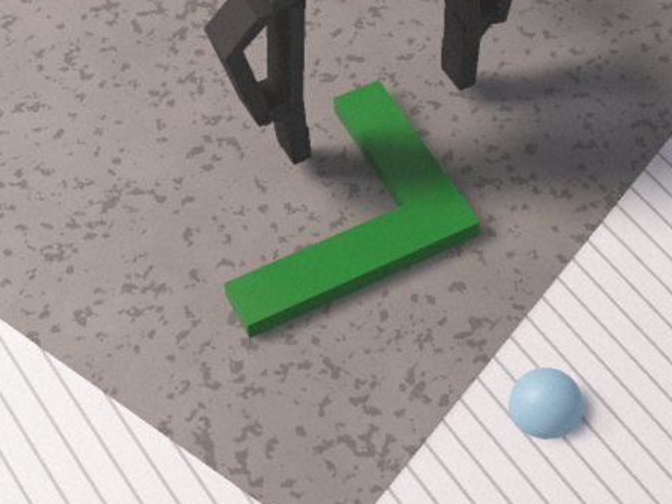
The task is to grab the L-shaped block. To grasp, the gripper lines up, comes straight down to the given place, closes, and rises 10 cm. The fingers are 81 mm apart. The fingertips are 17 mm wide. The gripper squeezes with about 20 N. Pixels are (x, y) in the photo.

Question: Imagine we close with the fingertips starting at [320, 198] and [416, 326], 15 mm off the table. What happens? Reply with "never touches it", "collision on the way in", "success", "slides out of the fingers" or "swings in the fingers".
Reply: never touches it
